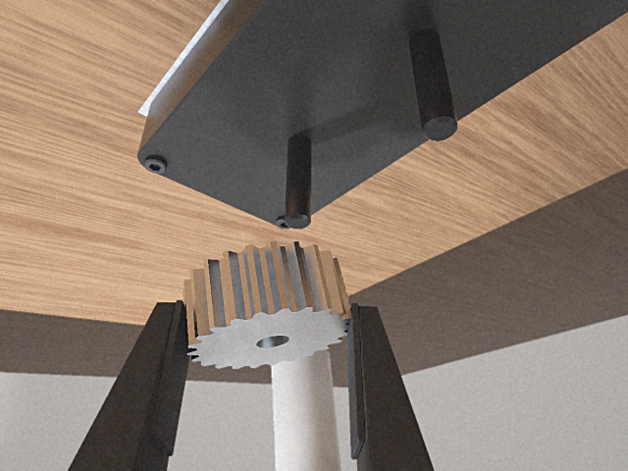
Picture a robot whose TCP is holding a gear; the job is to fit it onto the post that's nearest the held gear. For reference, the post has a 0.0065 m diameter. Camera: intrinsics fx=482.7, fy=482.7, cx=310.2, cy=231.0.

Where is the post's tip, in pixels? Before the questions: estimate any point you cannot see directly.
(297, 223)
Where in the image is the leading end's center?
(263, 281)
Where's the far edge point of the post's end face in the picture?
(297, 229)
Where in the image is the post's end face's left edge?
(287, 223)
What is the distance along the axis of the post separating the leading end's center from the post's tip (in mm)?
15.3 mm
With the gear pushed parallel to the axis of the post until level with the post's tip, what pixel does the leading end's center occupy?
(267, 224)
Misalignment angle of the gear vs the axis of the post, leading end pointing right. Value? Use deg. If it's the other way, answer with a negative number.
-11.4
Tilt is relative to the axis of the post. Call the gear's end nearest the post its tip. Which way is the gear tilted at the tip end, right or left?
Left
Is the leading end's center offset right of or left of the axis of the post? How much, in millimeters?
left, 7.4 mm
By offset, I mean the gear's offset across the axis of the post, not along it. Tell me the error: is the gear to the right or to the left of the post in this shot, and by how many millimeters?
To the left, 7.4 millimeters
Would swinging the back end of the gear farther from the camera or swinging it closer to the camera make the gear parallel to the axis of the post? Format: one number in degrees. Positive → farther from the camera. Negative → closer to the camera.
-0.3
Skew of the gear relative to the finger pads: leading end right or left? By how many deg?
left, 11.8°
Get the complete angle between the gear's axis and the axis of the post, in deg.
11.4°
